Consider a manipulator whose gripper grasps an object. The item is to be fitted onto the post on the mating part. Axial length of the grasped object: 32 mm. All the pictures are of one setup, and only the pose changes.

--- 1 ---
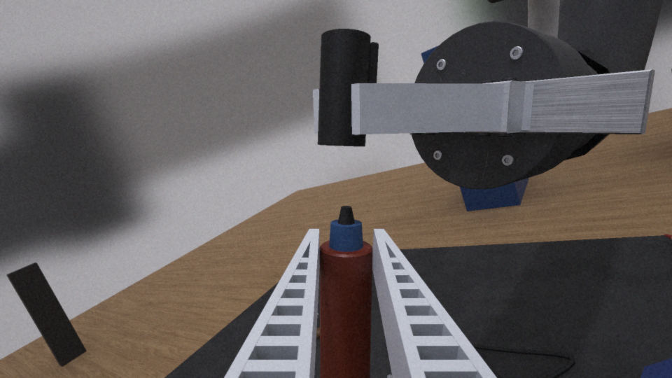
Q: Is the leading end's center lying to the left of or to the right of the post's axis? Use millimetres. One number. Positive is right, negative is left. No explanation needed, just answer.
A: -1.7
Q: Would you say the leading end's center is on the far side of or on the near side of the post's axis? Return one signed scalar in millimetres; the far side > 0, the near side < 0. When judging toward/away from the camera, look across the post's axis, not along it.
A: -1.7
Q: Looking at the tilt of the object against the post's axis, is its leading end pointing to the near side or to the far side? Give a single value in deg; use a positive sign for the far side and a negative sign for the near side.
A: -3
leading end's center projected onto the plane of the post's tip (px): (341, 208)
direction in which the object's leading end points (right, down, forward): [-0.04, 0.99, 0.12]
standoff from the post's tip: 19.9 mm

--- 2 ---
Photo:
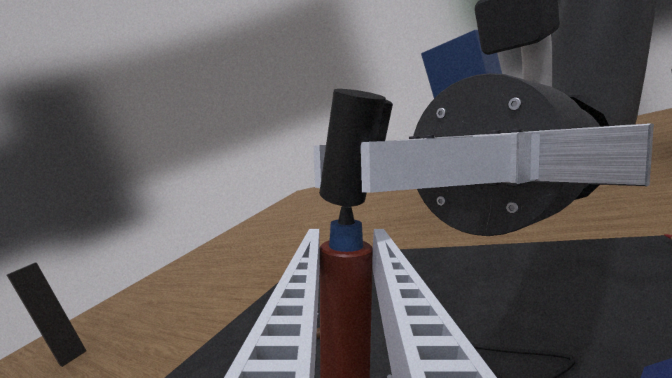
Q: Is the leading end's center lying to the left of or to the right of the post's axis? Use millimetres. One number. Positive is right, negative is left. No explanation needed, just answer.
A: -1.4
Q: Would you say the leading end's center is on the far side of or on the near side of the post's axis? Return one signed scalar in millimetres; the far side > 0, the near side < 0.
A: -1.2
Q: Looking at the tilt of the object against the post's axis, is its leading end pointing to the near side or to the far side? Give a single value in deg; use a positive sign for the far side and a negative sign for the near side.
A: 13
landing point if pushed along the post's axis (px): (342, 207)
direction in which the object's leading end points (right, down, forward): [-0.14, 0.91, 0.39]
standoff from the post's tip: 3.7 mm

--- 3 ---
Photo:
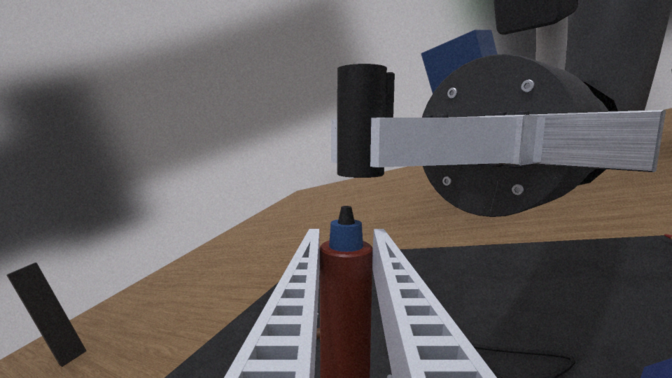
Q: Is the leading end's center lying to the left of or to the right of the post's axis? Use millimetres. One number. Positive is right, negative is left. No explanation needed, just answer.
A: 4.4
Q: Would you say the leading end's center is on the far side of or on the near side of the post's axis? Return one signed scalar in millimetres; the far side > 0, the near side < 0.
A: -0.7
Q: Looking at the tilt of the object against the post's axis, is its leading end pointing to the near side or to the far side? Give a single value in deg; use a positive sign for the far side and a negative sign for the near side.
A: 0
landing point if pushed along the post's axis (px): (359, 207)
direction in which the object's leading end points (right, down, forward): [0.00, 0.99, 0.17]
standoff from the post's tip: 10.7 mm
